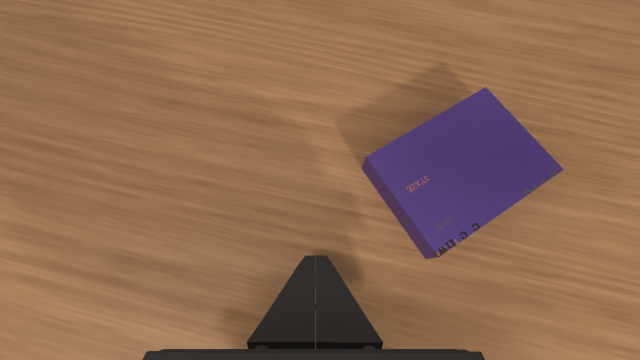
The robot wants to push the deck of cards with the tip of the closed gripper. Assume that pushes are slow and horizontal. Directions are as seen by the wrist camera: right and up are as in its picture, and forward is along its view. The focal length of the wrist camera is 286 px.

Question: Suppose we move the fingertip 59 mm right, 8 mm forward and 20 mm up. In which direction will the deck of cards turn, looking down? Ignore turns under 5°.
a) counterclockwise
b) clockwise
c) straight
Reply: a

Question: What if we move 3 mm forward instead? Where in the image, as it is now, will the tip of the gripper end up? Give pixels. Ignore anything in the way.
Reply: [316, 255]

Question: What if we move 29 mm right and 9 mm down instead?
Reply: [374, 276]

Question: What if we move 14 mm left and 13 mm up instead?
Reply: [287, 232]
